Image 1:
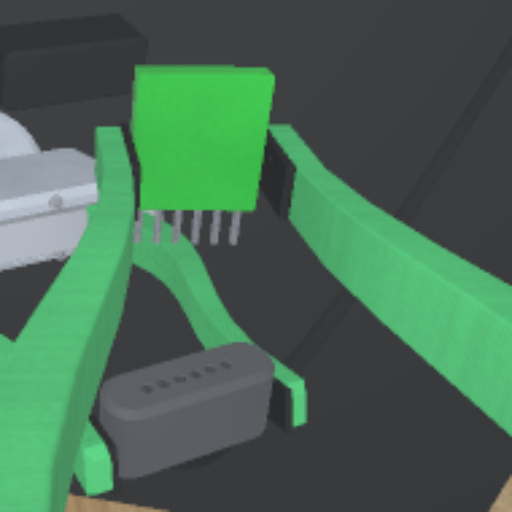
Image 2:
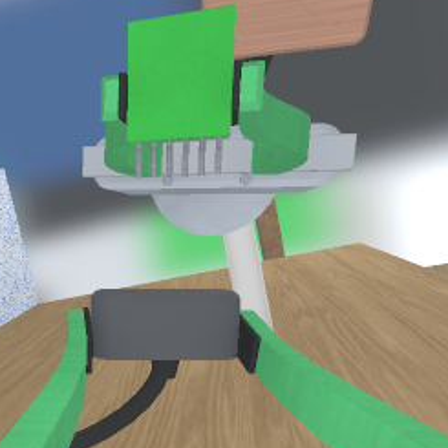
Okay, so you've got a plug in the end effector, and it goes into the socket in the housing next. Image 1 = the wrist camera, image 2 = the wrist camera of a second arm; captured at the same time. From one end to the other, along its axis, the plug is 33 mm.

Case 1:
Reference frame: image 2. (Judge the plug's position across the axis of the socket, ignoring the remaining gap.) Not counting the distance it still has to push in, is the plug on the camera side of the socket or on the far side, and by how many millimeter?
On the camera side, 5.1 mm.

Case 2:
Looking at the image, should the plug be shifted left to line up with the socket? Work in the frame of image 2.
Yes
